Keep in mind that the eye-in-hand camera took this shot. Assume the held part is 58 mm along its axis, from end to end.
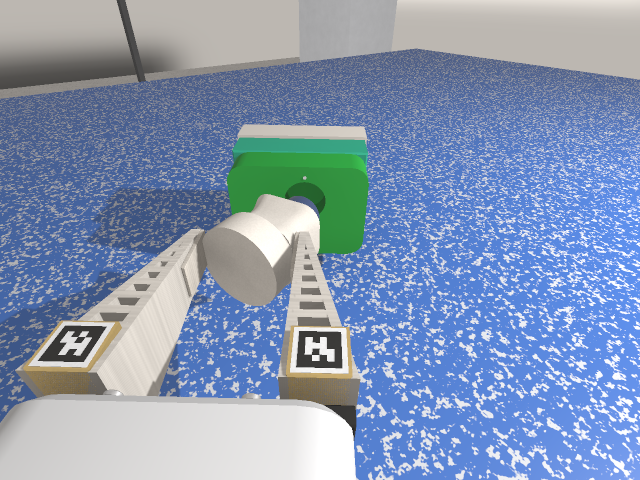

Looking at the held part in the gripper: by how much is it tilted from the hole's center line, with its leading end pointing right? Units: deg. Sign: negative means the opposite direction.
27.3
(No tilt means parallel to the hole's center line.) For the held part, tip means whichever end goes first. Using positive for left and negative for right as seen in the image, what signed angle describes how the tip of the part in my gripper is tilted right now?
-27.3°
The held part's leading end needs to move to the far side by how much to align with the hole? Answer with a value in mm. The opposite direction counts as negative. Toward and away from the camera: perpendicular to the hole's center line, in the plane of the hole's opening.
4
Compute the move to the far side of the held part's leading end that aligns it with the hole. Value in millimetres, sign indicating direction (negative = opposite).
4
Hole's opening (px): (304, 201)
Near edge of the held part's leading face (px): (304, 197)
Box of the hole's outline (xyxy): [284, 182, 325, 218]
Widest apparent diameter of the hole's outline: 41 px
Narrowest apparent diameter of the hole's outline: 36 px
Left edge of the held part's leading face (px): (287, 206)
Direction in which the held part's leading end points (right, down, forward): [0.48, -0.51, 0.72]
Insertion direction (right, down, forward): [0.02, -0.59, 0.80]
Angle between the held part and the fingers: 27.4°
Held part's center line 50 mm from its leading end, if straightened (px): (296, 269)
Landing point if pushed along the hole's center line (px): (304, 196)
